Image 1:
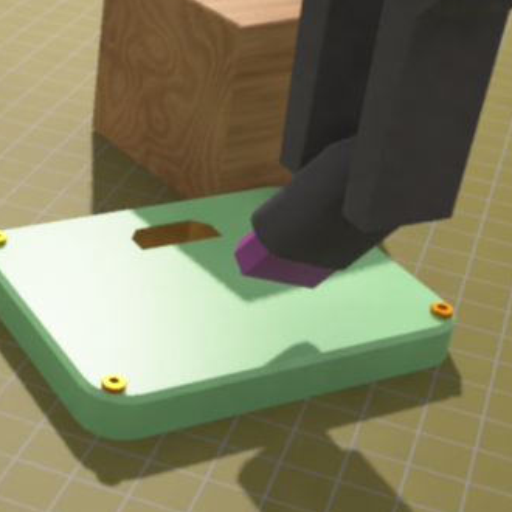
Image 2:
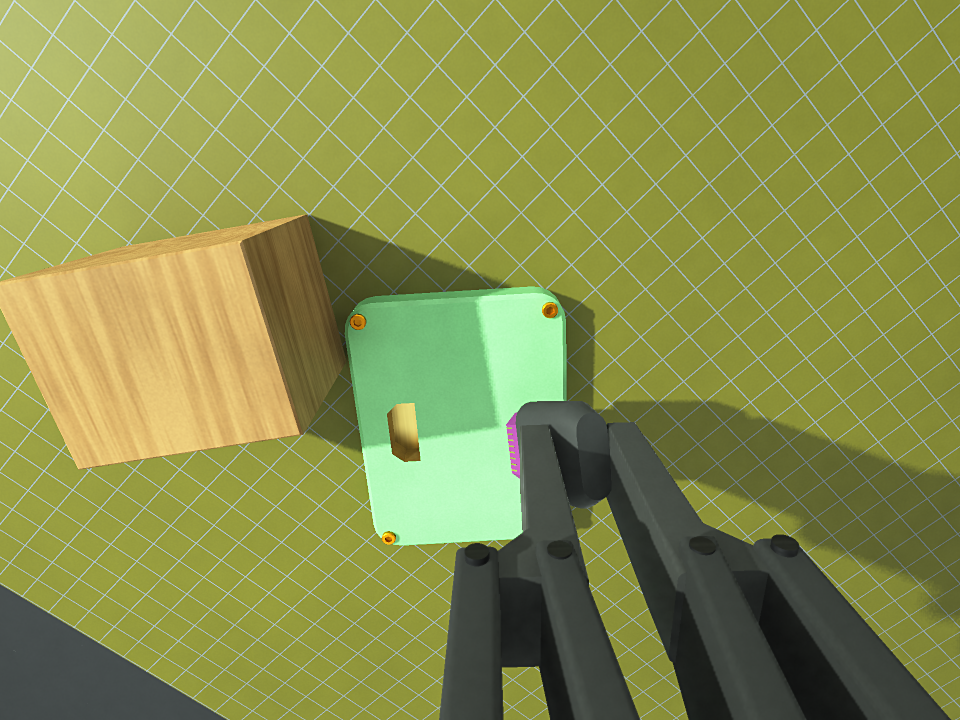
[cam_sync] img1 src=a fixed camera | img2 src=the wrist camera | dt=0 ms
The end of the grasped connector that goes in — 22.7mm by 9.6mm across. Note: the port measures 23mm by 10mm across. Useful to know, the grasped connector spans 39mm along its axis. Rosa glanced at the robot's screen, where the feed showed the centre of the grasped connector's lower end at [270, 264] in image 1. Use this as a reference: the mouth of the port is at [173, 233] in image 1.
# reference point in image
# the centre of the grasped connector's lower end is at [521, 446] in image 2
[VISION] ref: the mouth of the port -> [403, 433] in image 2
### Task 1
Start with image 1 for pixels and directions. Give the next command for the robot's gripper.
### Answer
Swing the grasped connector's back end 33 degrees to the left and 11 degrees further from the camera, pivoting on its tip. Move the grasped connector 23 mm to the left and 33 mm further from the camera. Then slide it straight in.
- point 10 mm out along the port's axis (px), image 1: [177, 198]
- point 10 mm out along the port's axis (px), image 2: [400, 447]
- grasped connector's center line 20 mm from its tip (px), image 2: [554, 450]
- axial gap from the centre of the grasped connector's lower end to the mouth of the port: 14 mm
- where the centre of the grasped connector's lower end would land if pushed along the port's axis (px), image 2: [518, 426]
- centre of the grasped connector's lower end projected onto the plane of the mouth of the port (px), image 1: [261, 318]
